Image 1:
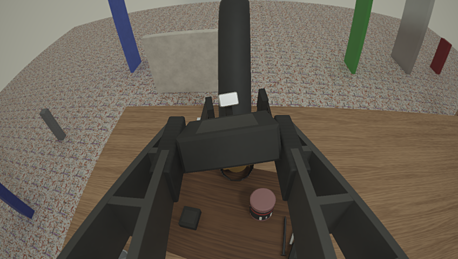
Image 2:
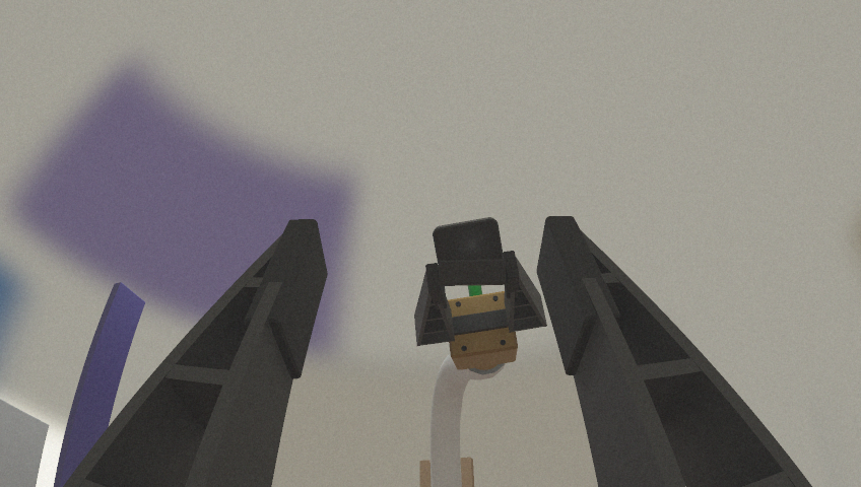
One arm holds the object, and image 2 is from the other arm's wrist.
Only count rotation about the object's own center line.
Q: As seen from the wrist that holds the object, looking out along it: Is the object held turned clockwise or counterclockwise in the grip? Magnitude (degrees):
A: 8.0° counterclockwise
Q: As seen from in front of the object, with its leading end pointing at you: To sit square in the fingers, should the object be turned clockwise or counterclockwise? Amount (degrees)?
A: 8.0° counterclockwise
